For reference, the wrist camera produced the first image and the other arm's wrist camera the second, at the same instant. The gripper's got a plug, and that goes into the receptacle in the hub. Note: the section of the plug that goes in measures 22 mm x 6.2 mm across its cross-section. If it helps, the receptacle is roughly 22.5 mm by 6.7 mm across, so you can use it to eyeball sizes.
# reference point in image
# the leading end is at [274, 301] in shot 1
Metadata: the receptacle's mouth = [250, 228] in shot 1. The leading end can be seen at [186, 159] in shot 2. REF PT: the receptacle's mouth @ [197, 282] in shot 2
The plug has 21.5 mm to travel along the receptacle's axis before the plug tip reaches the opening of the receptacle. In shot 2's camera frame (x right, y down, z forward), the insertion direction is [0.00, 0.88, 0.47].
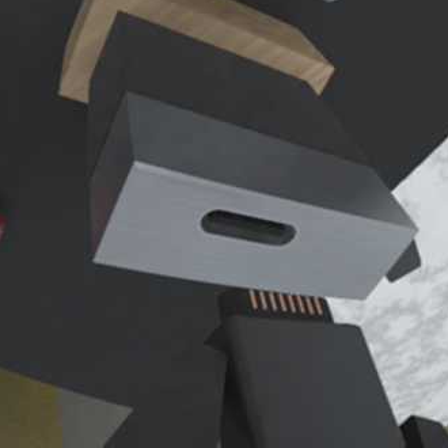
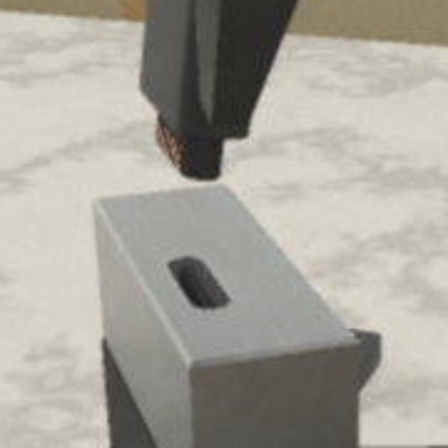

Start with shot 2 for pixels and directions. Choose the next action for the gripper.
Tilt the plug's rear end 9° to the left and 2° toward the viewer, pivoting on its leading end. Move the plug 0.7 mm to the right and 2.6 mm away from the viewer. Then slide it straight in.

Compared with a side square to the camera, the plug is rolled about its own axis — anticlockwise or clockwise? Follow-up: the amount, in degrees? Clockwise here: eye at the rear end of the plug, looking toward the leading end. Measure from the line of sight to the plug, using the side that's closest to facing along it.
16° anticlockwise

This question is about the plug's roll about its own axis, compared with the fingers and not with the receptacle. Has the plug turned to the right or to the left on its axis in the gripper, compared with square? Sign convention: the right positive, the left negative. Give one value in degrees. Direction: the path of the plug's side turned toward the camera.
-4

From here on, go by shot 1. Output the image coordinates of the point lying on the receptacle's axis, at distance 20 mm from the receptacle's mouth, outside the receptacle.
[279, 301]

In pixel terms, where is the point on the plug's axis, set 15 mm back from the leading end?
[296, 377]

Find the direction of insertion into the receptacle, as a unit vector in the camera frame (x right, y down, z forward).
[-0.32, -0.50, 0.80]

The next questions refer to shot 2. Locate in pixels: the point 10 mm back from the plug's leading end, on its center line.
[193, 95]

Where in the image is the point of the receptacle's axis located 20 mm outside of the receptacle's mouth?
[191, 163]

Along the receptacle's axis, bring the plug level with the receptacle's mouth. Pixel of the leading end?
[193, 289]

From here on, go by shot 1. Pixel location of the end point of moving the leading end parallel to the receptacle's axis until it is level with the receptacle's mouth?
[242, 222]
